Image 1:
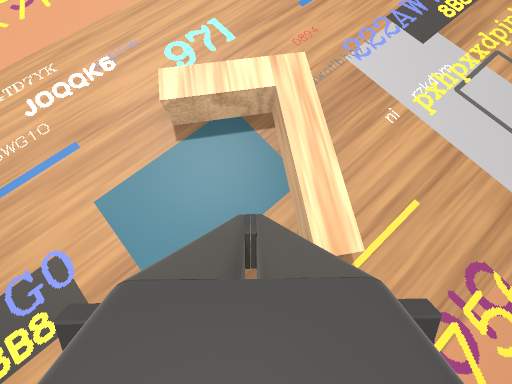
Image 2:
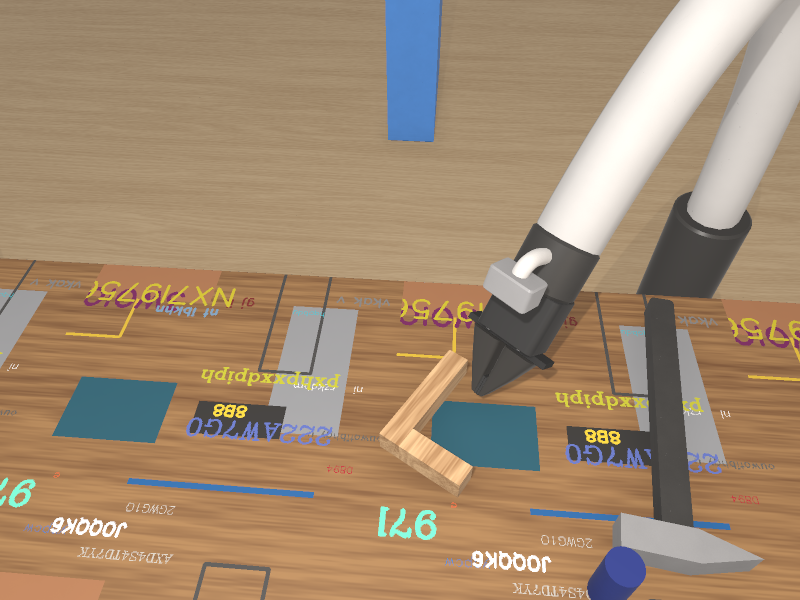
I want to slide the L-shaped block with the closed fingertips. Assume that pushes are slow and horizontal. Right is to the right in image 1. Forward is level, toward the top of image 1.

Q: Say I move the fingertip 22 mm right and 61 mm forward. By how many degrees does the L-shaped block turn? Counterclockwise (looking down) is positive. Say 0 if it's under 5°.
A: 18

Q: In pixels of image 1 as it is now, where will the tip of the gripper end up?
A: (290, 122)

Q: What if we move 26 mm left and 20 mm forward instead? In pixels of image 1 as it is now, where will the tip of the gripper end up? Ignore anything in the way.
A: (199, 190)

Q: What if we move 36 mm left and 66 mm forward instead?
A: (186, 112)
